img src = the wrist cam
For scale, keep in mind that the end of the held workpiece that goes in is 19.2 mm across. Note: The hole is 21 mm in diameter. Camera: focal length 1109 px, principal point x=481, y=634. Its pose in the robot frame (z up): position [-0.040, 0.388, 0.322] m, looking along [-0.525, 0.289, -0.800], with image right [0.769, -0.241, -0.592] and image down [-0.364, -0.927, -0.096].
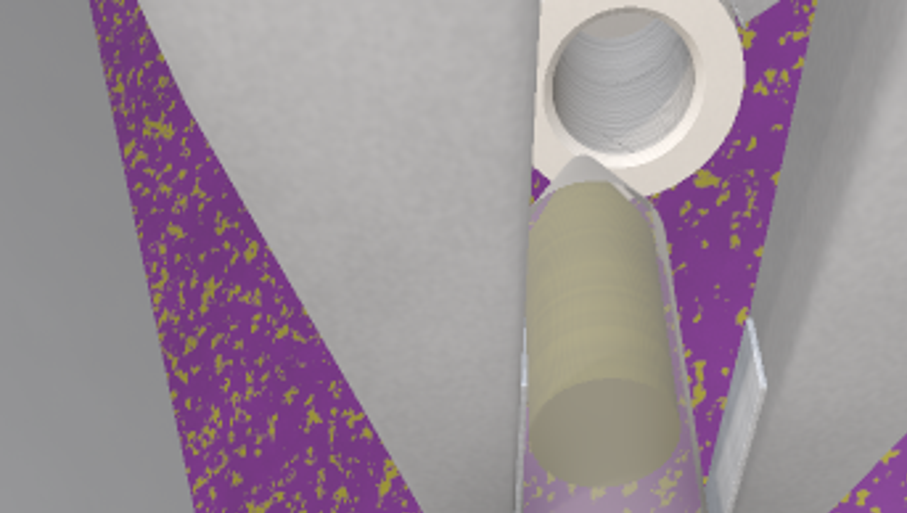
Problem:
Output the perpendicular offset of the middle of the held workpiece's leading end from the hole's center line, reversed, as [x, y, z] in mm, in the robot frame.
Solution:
[4.4, -2.2, -4.5]
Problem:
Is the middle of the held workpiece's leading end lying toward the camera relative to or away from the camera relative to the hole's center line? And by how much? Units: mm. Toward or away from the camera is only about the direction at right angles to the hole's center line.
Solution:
Toward, 2.0 mm
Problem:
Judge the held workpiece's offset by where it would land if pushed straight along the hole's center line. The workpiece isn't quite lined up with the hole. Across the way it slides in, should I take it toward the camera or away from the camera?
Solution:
away
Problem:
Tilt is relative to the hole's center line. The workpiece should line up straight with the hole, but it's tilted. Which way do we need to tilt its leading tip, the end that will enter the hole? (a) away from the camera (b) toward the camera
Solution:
a
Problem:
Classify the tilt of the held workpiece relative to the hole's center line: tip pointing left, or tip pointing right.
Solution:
Left
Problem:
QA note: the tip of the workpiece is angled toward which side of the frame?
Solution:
Left
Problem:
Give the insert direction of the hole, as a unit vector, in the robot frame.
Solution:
[0.00, 0.90, -0.43]
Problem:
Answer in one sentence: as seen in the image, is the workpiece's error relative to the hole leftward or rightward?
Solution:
Its error is leftward.
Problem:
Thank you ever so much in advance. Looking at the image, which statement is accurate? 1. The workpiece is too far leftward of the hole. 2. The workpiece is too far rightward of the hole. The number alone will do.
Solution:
1
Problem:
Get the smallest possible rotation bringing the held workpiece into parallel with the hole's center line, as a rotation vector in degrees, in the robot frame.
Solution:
[-3, 0, 0]
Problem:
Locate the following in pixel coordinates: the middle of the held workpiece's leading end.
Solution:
x=582, y=171
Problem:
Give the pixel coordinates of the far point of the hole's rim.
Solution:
x=626, y=159
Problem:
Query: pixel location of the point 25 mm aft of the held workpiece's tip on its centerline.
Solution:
x=592, y=290
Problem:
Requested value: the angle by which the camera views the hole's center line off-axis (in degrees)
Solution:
27 degrees
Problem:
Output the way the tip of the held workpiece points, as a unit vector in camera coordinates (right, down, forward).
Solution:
[0.00, -0.82, 0.58]
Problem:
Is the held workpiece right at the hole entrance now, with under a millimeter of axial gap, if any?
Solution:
No
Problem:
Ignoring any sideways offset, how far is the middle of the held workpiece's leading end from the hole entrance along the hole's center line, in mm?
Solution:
23.7 mm
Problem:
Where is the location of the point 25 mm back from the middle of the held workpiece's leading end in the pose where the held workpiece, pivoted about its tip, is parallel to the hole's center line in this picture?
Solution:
x=585, y=283
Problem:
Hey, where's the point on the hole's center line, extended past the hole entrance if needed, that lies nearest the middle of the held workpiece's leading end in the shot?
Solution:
x=630, y=179
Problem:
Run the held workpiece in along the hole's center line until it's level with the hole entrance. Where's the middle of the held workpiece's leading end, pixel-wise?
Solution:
x=579, y=84
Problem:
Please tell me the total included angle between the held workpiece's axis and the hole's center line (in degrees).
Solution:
3 degrees
